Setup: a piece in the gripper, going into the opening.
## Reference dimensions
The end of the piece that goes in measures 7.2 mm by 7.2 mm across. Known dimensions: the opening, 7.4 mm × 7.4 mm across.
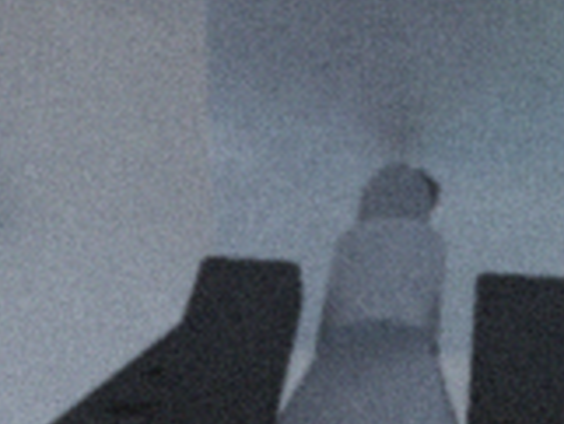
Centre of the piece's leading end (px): (398, 177)
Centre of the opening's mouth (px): (407, 195)
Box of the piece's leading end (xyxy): [380, 162, 417, 192]
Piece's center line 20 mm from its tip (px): (382, 304)
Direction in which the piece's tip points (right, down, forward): [0.01, -0.51, 0.86]
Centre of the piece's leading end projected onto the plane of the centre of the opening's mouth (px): (399, 158)
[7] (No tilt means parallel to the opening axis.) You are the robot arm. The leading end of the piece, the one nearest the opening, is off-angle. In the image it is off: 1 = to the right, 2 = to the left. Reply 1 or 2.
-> 1
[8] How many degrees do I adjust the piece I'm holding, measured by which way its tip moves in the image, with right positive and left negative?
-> -3°
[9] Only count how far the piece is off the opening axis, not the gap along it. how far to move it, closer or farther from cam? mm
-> farther, 5.3 mm
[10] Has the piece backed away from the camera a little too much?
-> No
